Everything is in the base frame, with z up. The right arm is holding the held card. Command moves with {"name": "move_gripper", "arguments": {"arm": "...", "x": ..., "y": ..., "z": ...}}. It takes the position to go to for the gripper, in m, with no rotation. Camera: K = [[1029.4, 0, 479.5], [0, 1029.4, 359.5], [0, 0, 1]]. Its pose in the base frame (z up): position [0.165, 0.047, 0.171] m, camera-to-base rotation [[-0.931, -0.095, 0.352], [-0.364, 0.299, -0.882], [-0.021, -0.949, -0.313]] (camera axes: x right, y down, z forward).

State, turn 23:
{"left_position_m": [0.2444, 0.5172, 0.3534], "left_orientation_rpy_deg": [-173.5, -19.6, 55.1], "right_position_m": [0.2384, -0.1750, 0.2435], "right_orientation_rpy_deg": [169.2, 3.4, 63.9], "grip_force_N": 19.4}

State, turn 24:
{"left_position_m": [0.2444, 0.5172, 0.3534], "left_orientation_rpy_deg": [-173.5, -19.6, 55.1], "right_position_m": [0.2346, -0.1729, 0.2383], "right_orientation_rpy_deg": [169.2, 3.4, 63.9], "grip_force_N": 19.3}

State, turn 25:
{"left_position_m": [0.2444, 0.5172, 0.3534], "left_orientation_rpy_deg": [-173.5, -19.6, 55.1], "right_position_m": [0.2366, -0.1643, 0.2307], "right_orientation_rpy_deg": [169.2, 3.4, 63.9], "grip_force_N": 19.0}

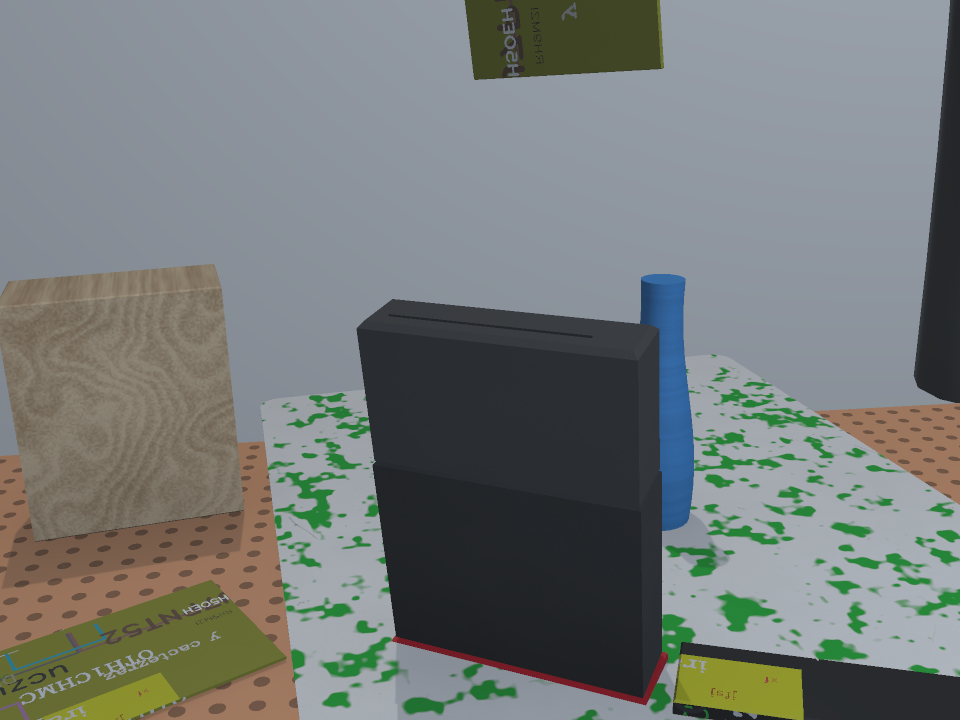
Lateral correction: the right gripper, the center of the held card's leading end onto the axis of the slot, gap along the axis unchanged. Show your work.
Now at [0.2366, -0.1643, 0.2307]
Move by [0.0220, -0.0013, 0.0000]
x: 0.2366 + 0.0220 = 0.2586
y: -0.1643 - 0.0013 = -0.1656
z: 0.2307 + 0.0000 = 0.2307
Final answer: {"name": "move_gripper", "arguments": {"arm": "right", "x": 0.2586, "y": -0.1656, "z": 0.2307}}
